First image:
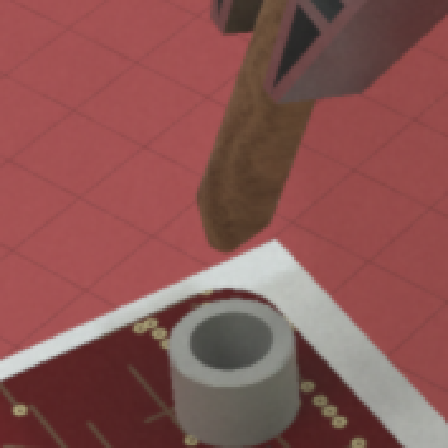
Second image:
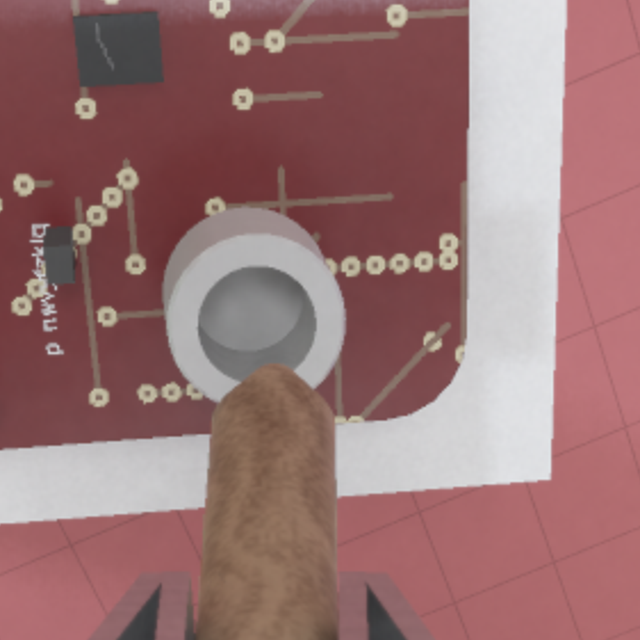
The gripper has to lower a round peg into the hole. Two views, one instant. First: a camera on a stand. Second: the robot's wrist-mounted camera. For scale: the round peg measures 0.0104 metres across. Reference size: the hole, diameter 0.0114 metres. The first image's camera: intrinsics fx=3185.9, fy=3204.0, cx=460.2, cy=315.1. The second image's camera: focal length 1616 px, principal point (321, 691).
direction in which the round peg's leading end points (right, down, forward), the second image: [0.00, -0.73, 0.68]
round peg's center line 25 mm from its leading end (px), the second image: (268, 585)
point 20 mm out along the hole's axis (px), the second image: (277, 392)
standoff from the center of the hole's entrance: 17.7 mm
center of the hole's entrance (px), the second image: (257, 325)
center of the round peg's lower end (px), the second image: (274, 383)
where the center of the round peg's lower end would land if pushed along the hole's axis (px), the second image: (257, 325)
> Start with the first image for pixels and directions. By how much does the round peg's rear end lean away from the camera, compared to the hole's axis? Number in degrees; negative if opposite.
2
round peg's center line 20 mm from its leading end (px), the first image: (264, 123)
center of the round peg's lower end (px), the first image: (222, 242)
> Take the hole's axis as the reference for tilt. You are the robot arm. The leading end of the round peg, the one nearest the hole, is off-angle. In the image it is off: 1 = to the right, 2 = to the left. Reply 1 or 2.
2
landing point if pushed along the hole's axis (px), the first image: (231, 340)
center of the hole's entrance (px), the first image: (231, 340)
